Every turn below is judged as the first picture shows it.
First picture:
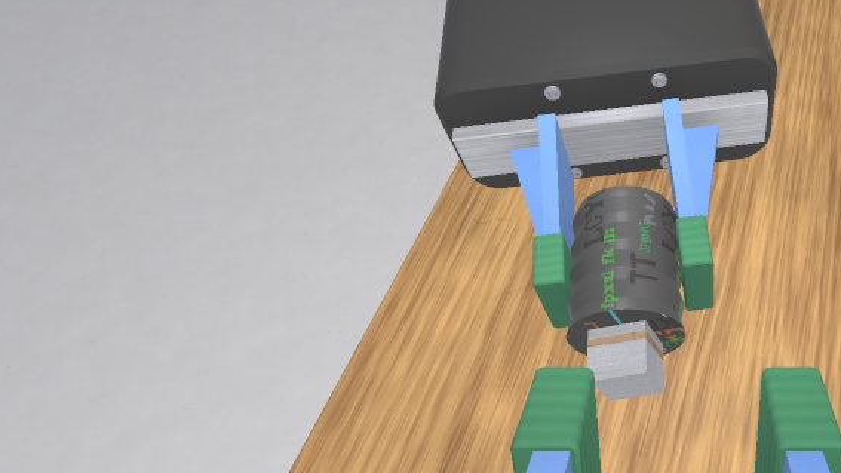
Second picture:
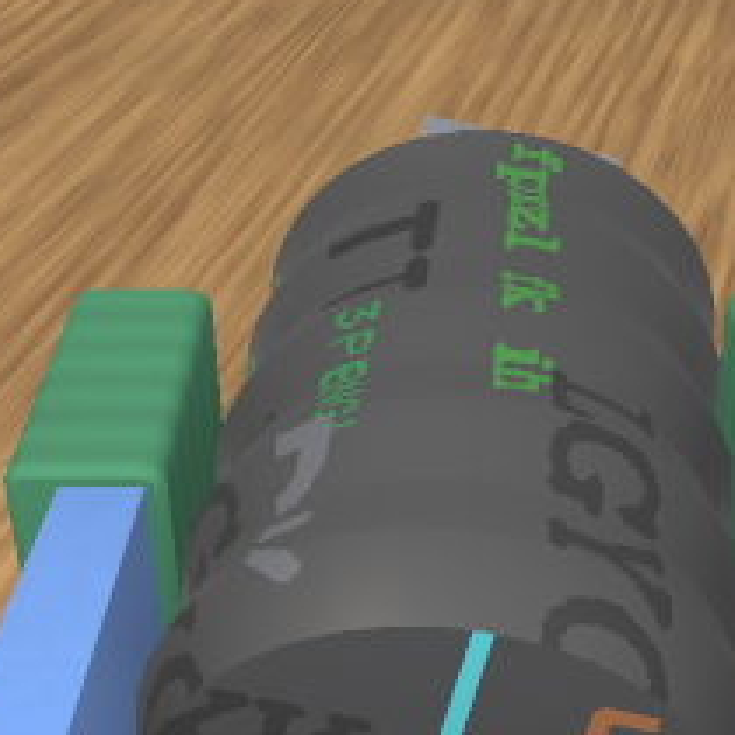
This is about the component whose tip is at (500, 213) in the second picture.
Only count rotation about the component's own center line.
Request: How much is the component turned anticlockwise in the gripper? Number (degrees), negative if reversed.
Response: 13
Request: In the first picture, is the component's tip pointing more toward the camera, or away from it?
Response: Toward
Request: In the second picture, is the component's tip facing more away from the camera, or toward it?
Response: Away
